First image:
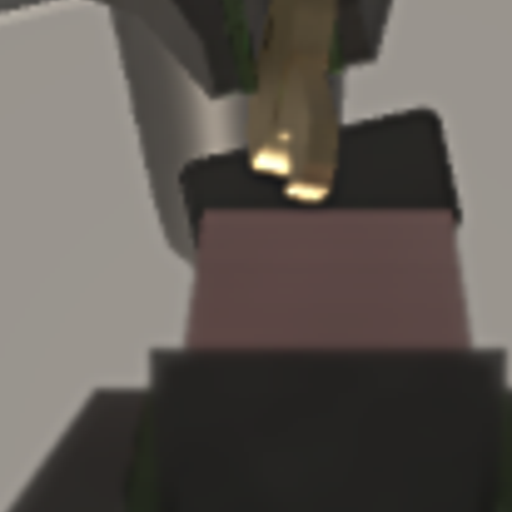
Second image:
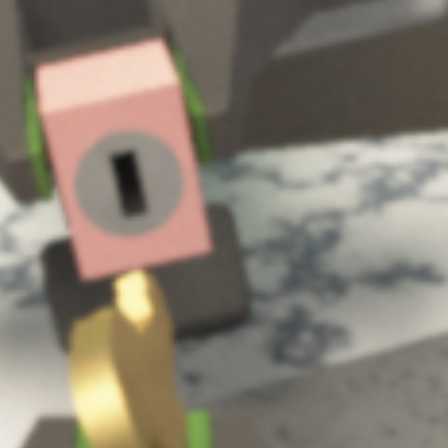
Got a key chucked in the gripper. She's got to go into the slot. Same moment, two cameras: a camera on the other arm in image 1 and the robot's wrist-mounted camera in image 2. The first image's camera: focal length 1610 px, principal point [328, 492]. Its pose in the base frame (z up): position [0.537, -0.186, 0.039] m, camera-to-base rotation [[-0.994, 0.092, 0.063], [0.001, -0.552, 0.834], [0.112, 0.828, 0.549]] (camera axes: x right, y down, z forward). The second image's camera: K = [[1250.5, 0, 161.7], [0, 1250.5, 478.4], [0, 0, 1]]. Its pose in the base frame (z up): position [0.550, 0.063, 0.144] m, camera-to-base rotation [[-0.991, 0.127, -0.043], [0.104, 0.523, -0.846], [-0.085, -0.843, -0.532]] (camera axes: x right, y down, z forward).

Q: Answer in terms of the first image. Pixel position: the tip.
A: [316, 177]
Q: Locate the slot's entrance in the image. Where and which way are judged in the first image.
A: [328, 352]
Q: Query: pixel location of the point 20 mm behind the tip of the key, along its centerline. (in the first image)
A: [297, 92]
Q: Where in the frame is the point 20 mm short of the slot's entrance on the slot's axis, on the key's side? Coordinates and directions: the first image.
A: [328, 230]
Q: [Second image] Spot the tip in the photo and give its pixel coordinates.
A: [144, 287]
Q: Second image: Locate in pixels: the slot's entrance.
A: [129, 184]
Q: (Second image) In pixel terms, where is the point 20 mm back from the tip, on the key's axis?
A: [144, 379]
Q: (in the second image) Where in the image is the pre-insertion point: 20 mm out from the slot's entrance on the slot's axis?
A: [144, 246]
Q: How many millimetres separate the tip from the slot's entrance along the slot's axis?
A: 26.2 mm
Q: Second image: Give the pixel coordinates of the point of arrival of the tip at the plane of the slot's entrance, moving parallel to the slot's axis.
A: [124, 201]
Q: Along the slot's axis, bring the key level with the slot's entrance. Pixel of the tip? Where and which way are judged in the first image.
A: [314, 328]
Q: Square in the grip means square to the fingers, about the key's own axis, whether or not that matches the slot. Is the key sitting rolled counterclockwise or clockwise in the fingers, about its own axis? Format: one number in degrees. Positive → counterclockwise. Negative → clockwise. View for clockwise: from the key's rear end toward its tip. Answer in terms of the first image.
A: 27
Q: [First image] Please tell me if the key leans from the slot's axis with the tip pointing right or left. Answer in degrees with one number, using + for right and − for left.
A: 6
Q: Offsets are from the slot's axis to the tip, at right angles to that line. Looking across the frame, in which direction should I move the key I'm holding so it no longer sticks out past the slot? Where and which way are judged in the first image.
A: To the right.
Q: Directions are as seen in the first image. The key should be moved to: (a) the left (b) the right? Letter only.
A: b
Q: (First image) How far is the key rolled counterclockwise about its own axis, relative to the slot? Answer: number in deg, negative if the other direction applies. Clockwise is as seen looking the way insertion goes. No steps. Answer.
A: 15
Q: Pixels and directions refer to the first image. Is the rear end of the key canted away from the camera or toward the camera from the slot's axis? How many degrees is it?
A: 0°
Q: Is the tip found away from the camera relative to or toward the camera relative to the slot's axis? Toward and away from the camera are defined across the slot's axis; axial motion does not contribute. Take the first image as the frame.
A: toward
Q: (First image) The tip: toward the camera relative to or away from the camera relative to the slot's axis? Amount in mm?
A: 1.9 mm toward
